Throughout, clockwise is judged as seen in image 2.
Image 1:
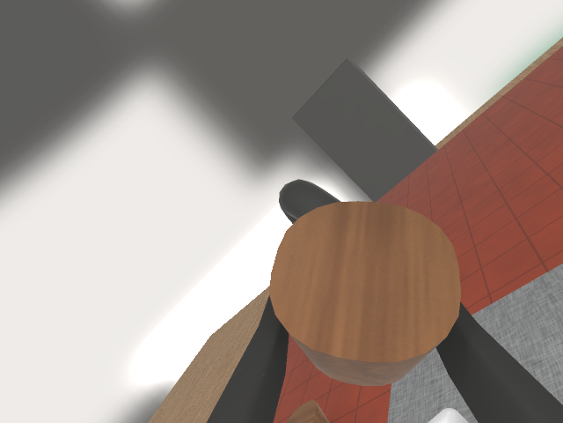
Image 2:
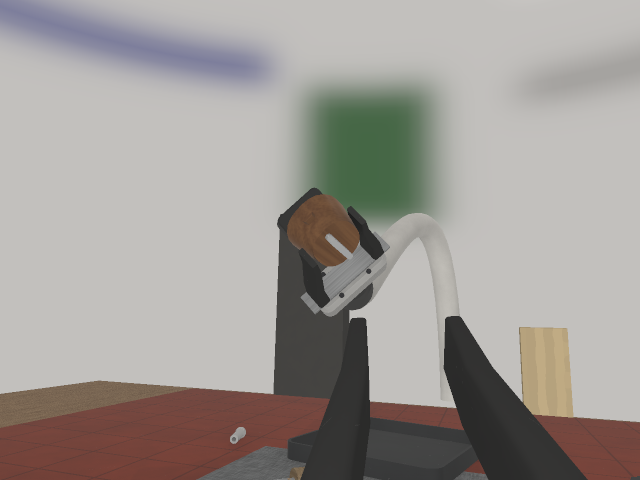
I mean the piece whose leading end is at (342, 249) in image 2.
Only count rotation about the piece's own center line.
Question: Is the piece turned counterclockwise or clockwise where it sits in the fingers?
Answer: counterclockwise
